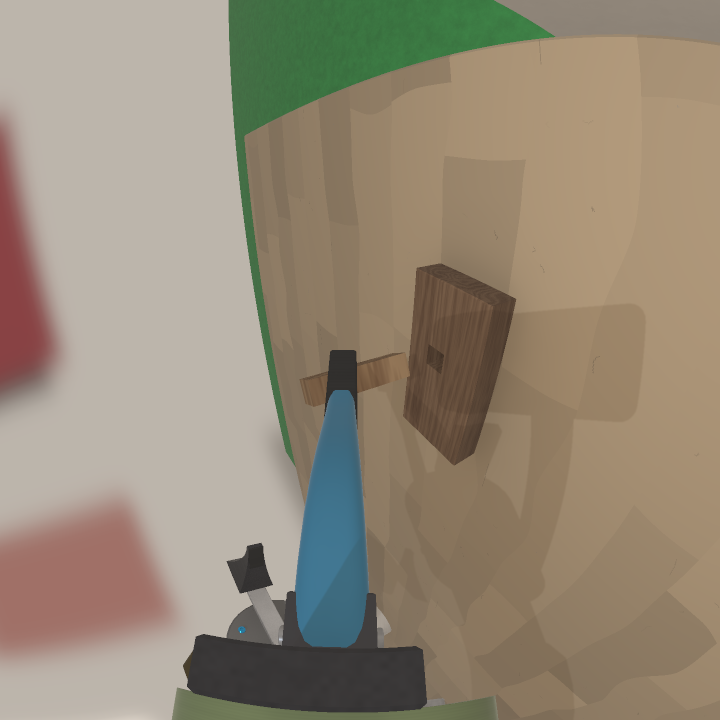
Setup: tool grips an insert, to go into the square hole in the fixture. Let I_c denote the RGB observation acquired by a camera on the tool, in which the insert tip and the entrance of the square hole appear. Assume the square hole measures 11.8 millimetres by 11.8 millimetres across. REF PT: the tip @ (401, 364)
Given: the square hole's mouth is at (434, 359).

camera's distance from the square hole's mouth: 18.4 cm
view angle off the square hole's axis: 53°
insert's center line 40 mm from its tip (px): (326, 386)

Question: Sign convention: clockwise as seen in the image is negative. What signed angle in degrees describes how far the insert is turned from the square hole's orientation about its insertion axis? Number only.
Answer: 31

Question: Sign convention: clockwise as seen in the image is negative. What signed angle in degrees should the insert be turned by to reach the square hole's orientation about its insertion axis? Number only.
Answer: -31

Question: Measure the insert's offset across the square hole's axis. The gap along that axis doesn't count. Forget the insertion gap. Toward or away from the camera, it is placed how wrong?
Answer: Too far away from the camera

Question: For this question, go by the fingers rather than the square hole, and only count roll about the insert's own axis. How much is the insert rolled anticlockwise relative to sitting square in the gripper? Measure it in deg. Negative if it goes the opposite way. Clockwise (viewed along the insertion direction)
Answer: 31

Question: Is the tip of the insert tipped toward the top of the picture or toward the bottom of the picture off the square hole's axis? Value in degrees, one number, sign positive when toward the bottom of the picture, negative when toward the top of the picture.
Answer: 3

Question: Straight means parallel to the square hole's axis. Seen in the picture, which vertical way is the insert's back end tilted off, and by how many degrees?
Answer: Up, 3°

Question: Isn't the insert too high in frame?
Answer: Yes

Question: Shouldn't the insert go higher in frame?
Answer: No
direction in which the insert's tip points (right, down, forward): [0.88, -0.24, 0.41]
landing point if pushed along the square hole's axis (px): (430, 353)
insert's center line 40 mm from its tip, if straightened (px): (327, 391)
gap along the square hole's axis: 18.9 mm
